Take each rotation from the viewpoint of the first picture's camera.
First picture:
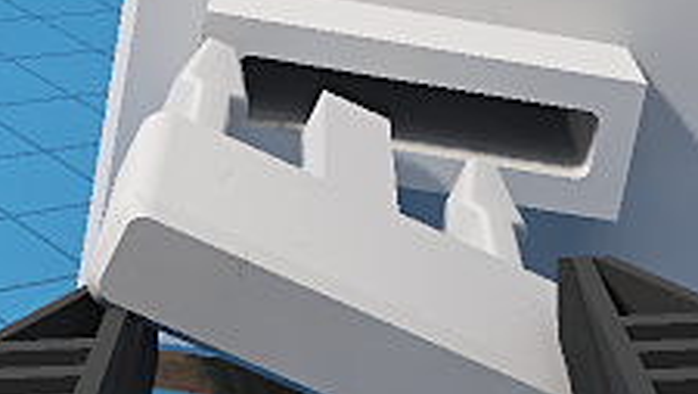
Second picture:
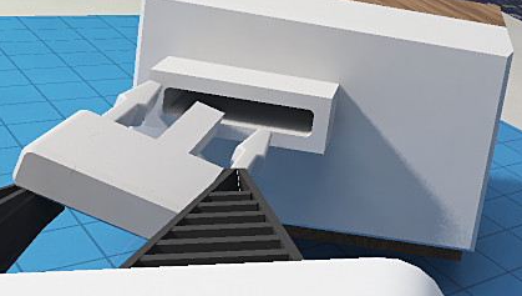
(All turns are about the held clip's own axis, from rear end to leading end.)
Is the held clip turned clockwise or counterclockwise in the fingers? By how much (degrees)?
28° clockwise
